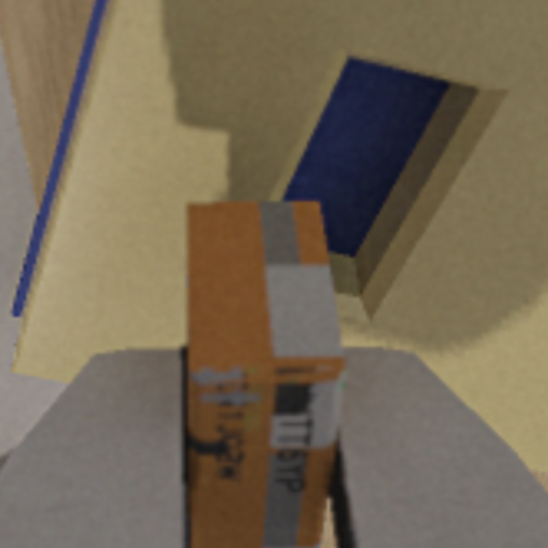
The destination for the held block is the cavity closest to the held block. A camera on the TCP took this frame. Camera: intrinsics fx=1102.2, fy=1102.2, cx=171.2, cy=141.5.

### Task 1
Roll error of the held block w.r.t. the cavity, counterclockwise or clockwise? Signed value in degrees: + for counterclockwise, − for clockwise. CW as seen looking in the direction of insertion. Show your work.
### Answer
Across its leading end, its midline runs from (193, 309) to (298, 308)
Matched to the cavity, that would run from (195, 299) to (296, 318)
So it's rolled about 15° counterclockwise
So: 15

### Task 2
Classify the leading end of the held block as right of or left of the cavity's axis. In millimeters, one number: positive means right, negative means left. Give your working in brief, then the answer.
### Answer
Leading end at (246, 308), cavity at (355, 200)
Gap along the axis ≈ 8.6 mm
Pushed straight in, it lands at (244, 245)
Its miss has a component of 114.0 px left
Scale that way ≈ 9.91 px/mm
Offset = 114.0 / 9.91 = 11.5 mm
So: -11.5

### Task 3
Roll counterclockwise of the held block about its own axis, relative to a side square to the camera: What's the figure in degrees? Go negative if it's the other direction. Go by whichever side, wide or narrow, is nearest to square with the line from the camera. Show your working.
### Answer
Across its leading end, its midline runs from (193, 309) to (298, 308)
Square to the camera, that would run from (194, 312) to (299, 305)
So it's rolled about 5° clockwise
So: -5

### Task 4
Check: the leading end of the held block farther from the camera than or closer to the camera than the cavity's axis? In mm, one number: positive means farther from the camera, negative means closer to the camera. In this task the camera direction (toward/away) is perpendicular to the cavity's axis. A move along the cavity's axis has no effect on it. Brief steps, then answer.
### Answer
Leading end at (246, 308), cavity at (355, 200)
Gap along the axis ≈ 8.6 mm
Pushed straight in, it lands at (244, 245)
Its miss has a component of 37.4 px farther from the camera
Scale that way ≈ 6.95 px/mm
Offset = 37.4 / 6.95 = 5.4 mm
So: 5.4

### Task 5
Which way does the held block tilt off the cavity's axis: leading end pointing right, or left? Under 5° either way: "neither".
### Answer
neither

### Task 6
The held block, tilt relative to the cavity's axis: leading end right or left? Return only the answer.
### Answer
Left
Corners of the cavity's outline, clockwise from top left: (349, 67), (484, 99), (361, 309), (246, 286)
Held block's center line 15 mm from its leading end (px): (256, 436)
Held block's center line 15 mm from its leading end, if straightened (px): (249, 441)
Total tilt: 3°
